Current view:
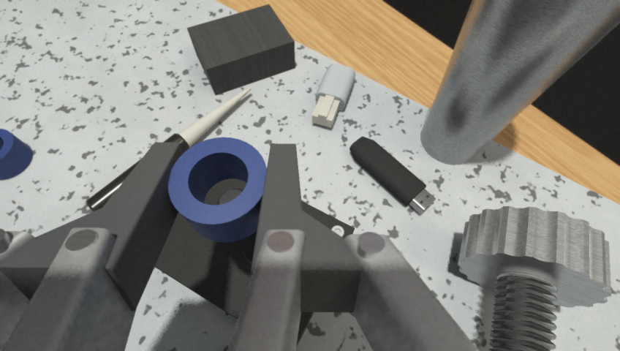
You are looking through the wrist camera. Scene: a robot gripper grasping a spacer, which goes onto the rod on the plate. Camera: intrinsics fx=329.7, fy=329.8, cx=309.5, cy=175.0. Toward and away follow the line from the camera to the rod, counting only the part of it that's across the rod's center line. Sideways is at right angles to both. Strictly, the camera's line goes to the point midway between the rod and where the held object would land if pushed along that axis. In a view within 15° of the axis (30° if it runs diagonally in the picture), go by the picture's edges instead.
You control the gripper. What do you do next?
It's lined up and straight, so push it straight on.
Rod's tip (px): [233, 202]
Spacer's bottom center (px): [230, 201]
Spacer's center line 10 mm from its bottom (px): [221, 184]
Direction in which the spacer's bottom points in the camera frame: [-0.01, 0.47, 0.88]
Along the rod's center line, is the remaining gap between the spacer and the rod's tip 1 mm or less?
Yes
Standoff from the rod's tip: 0.2 mm
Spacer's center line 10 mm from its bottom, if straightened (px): [221, 184]
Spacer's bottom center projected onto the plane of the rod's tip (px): [230, 201]
